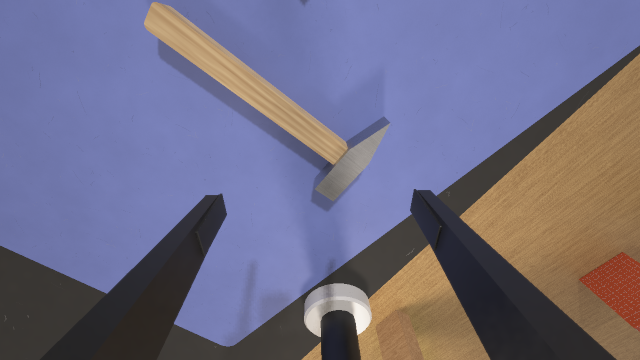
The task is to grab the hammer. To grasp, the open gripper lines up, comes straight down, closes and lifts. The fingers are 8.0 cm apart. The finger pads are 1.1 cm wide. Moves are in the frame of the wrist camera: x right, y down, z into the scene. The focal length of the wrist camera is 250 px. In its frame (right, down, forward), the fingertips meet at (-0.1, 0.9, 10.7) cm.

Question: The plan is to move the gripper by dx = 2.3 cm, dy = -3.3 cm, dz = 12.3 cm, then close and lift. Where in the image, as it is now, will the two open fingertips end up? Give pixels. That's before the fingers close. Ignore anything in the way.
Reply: (300, 155) and (387, 153)

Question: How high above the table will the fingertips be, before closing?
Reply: 1.0 cm

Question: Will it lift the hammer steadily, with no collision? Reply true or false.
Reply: true

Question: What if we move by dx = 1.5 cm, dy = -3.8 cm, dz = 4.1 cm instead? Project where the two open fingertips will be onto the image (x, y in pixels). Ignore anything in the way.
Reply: (276, 132) and (410, 130)

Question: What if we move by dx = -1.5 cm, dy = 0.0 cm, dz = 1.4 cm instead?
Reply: (205, 201) and (370, 197)
